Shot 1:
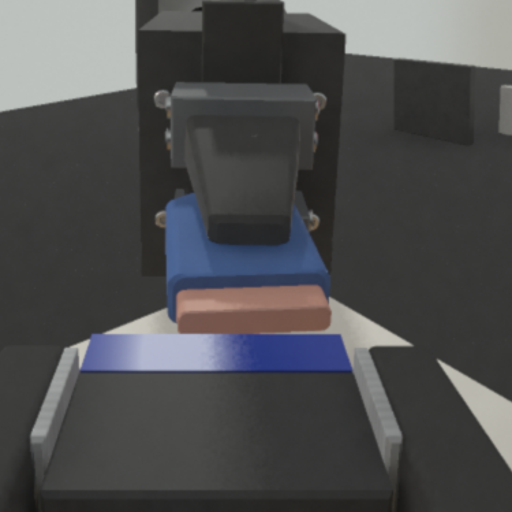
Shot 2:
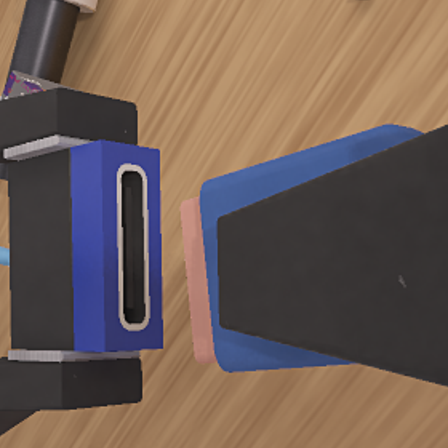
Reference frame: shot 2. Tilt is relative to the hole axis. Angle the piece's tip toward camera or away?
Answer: toward
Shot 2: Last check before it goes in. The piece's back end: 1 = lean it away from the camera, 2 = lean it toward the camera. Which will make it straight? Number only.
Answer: 1
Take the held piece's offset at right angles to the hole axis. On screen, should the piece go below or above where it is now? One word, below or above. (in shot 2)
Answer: above
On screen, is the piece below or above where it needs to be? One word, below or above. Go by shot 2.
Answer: below
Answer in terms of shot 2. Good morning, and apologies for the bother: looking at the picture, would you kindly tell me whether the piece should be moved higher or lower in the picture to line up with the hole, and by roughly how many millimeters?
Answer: Higher, by 6.0 mm
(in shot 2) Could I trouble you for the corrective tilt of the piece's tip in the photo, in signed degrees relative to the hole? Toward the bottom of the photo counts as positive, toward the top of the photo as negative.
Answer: -5°
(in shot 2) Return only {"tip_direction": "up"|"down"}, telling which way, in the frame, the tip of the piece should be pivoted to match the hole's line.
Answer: {"tip_direction": "up"}
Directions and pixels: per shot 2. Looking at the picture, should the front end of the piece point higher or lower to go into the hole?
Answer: higher
